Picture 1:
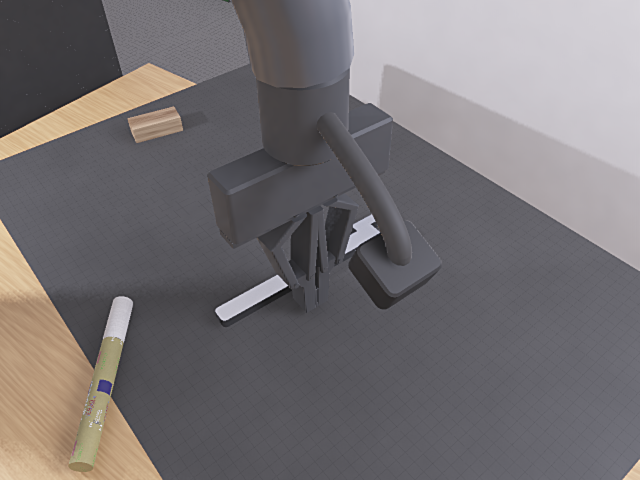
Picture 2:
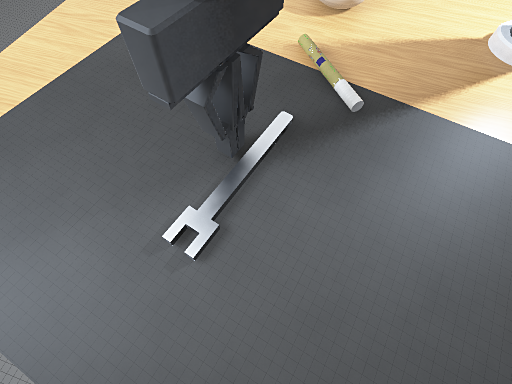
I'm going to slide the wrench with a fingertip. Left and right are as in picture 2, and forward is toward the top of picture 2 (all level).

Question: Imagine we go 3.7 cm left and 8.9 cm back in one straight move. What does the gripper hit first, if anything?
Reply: The wrench
